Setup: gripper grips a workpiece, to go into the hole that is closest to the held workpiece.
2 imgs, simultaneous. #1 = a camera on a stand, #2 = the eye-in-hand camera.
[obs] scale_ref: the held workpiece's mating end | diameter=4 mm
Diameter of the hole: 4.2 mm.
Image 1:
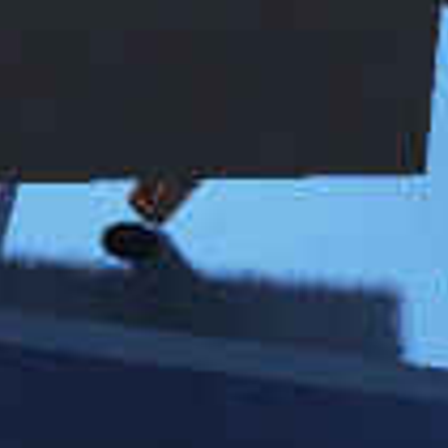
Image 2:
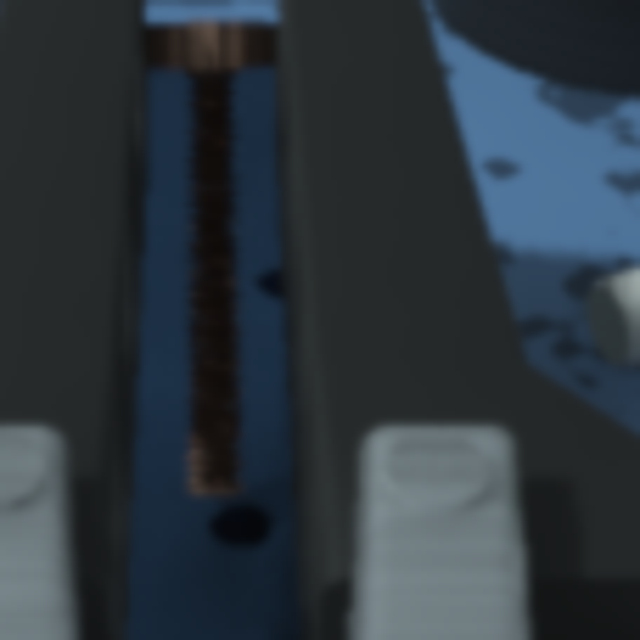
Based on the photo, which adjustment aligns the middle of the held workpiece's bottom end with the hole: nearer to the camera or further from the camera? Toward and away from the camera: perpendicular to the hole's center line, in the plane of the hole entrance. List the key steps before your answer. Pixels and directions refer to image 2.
Image 2: bottom at (216, 491), hole at (241, 523)
Image 1: bottom at (146, 207), hole at (130, 240)
Let g be the gap along the axis, d the offset away from image 2's camera, and s the offset to the right in image 2
s ≈ -1.8 mm
In image 2 it looks 2.1 mm out along the axis: 0.71 g + 0.7 d + 0.01 s = 2.1
In image 1 it looks 1.0 mm across the axis (right is positive): 1.0 d + 0.02 s = 1.0
Solving: g = 2.0 mm, d = 1.0 mm
Answer: nearer

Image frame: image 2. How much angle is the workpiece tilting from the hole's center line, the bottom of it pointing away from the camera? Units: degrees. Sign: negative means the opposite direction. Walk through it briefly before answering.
If it were straight, the workpiece would be seen about 46° from end-on
It's seen about 78° from end-on
Its tail end leans 78 - 46 = 32° further from the camera, so its bottom points nearer to the camera
Answer: -32

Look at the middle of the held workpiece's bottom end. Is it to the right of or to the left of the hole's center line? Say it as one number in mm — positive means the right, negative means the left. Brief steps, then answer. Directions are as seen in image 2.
Bottom at (216, 491), hole at (241, 523)
Gap along the axis ≈ 1.9 mm
Pushed straight in, it lands at (216, 512)
Its miss has a component of 25.6 px to the left
Scale that way ≈ 14.56 px/mm
Offset = 25.6 / 14.56 = 1.8 mm
Answer: -1.8
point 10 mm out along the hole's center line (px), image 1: (136, 141)
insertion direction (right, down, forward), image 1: [0.04, 0.72, 0.69]
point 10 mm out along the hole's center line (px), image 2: (243, 411)
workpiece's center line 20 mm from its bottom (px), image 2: (213, 198)
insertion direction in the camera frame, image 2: [0.00, 0.86, 0.51]
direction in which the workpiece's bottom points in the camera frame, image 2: [0.01, 1.00, -0.01]
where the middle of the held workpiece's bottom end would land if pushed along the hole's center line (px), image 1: (145, 226)
